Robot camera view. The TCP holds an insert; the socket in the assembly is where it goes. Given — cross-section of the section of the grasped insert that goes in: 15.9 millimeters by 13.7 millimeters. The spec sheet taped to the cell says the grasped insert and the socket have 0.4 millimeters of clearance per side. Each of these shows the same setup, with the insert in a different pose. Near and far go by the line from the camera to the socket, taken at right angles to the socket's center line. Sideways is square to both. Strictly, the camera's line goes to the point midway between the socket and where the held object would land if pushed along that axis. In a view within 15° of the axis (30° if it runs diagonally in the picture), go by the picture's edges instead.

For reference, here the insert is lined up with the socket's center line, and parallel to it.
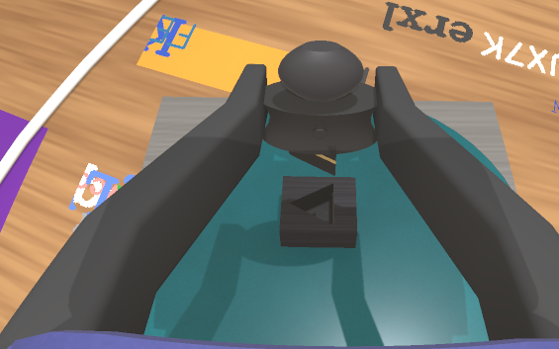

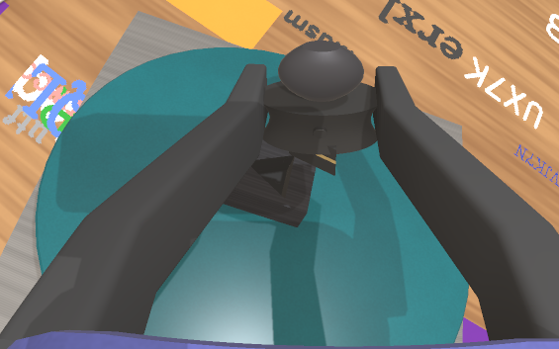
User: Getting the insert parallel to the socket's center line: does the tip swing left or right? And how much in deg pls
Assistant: 18 degrees left
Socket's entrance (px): [275, 171]

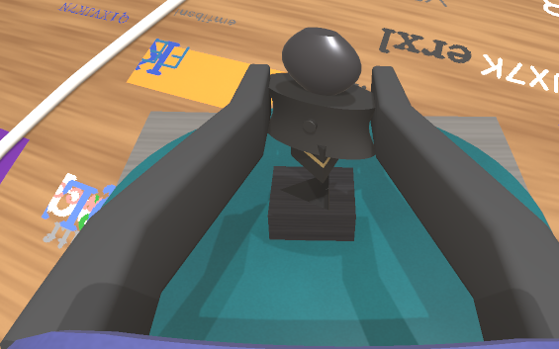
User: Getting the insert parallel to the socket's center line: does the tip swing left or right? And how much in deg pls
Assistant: 0 degrees
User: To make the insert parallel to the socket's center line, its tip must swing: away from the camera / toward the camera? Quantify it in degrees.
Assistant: 0 degrees
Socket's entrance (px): [312, 190]

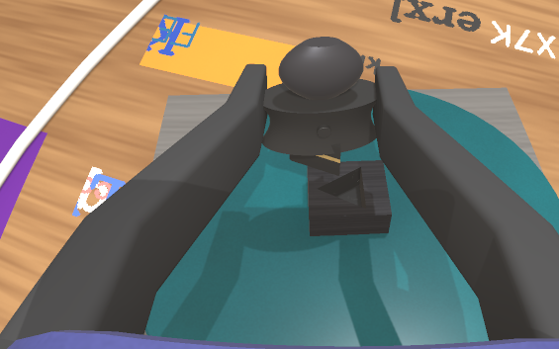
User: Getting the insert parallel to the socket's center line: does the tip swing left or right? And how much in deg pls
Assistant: 0 degrees
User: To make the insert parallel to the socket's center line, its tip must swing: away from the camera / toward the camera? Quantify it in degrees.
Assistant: 0 degrees
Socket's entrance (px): [348, 187]

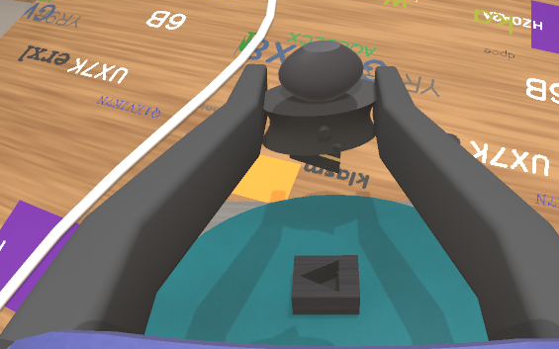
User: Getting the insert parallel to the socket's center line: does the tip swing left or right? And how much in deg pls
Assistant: 1 degree right
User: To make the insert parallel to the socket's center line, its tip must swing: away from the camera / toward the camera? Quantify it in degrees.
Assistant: 17 degrees toward
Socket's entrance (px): [325, 275]

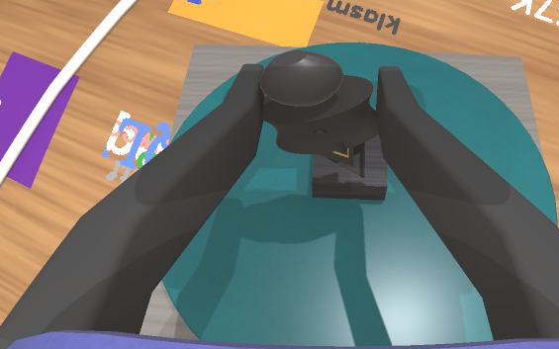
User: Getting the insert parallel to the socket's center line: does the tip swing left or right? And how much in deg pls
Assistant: 18 degrees left
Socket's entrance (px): [350, 156]
